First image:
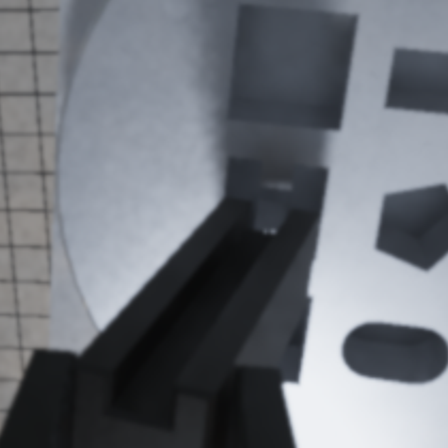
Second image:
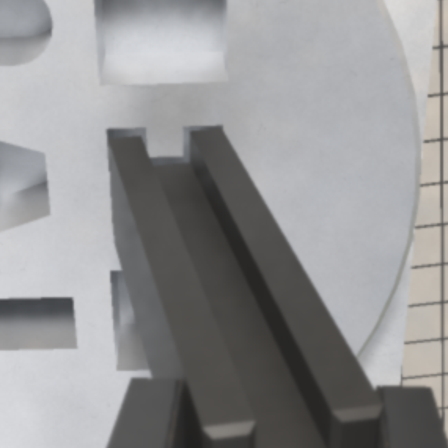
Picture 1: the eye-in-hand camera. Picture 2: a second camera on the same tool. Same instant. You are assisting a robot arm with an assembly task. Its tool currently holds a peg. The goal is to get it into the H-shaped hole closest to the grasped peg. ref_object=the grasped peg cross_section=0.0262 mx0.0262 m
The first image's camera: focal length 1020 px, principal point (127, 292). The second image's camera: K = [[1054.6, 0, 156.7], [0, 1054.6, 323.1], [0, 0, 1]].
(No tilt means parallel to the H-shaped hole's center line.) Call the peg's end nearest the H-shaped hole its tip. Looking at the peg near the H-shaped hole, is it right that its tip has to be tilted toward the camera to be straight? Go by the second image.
No
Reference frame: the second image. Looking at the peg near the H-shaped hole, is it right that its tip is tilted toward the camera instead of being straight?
Yes
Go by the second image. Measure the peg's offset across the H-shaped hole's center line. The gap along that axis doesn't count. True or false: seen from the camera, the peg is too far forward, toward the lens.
True
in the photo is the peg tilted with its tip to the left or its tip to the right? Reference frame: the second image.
left
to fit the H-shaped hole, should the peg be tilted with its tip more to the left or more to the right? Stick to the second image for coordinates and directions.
right
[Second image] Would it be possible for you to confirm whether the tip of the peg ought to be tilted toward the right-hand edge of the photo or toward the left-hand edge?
It ought to be tilted toward the right-hand edge.
